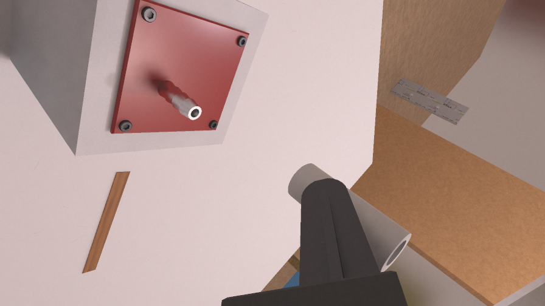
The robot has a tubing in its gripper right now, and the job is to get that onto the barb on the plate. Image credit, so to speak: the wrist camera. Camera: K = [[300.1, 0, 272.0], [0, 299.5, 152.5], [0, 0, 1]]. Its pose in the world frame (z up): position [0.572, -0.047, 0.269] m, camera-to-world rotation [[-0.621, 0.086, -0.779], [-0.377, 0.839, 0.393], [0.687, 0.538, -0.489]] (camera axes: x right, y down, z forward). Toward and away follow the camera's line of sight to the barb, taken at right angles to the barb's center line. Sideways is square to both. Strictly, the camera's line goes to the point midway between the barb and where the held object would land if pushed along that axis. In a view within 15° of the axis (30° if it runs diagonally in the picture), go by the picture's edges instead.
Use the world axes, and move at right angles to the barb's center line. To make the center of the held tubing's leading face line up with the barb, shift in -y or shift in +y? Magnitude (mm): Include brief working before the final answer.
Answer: Move down in the image ≈ 7.0 mm, along [0.49, 0.87, 0.00]
Move away from the camera ≈ -1.9 mm, along [-0.87, 0.49, 0.00]
y: 7.0 × 0.87 + -1.9 × 0.49 = 5.2 mm
Answer: 5.2 mm +y

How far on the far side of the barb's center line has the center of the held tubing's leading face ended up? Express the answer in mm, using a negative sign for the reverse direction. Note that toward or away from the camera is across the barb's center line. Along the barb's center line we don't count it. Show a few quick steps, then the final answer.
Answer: Leading end at [301, 179], barb at [195, 113]
Gap along the axis ≈ 65.5 mm
Pushed straight on, it lands at [206, 104]
Its miss has a component of 2.8 px away from the camera
Scale that way ≈ 1.47 px/mm
Offset = 2.8 / 1.47 = 1.9 mm
Answer: 1.9

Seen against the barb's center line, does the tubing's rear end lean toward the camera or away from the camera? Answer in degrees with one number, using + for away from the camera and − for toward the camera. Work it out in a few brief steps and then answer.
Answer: If it were straight, the tubing would be seen about 68° from end-on
It's seen about 62° from end-on
Its rear end leans 68 - 62 = 6° toward the camera, so its leading end points away from the camera
Answer: -6

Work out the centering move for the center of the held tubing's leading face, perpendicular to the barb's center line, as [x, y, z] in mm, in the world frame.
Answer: [5.1, 5.2, 0.0]

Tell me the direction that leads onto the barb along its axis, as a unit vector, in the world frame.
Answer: [0.00, 0.00, -1.00]

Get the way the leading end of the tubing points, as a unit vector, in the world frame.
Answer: [-0.09, 0.06, -0.99]
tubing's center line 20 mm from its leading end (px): [341, 210]
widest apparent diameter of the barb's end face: 15 px
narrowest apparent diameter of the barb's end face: 11 px
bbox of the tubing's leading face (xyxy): [287, 162, 315, 195]
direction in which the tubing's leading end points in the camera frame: [-0.65, -0.50, 0.58]
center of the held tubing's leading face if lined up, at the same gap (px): [289, 192]
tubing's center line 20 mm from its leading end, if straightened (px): [342, 211]
